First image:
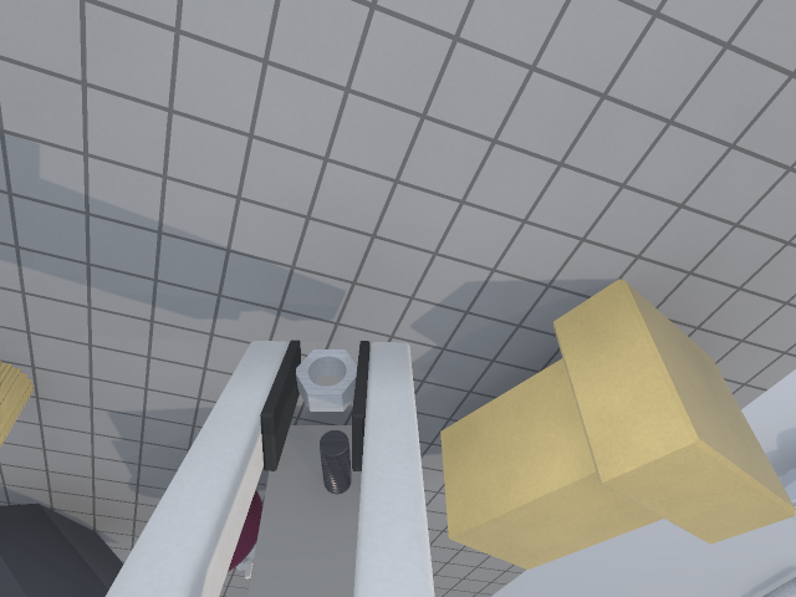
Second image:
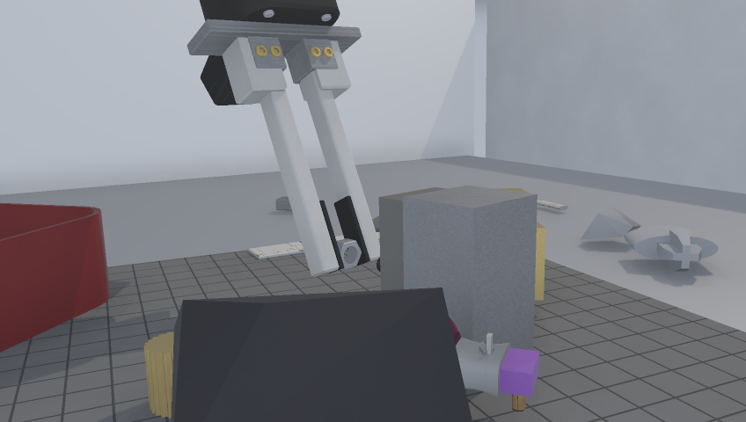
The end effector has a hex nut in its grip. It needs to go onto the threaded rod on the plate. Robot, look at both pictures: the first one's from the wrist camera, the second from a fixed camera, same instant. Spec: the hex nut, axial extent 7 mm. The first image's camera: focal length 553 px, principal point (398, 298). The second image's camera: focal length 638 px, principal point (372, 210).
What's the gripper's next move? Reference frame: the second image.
It's lined up and straight, so guide it straight on.
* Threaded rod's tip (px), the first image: (334, 442)
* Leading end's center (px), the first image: (329, 389)
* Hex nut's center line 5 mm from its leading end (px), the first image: (327, 376)
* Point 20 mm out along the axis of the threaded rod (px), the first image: (329, 395)
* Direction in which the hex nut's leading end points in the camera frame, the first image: [-0.03, 0.73, 0.69]
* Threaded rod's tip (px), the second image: (382, 263)
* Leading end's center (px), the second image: (350, 254)
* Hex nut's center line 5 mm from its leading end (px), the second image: (344, 253)
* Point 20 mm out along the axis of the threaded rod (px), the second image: (353, 255)
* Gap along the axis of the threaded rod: 22.4 mm
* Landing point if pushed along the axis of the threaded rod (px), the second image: (382, 263)
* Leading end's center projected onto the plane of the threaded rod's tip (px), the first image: (334, 442)
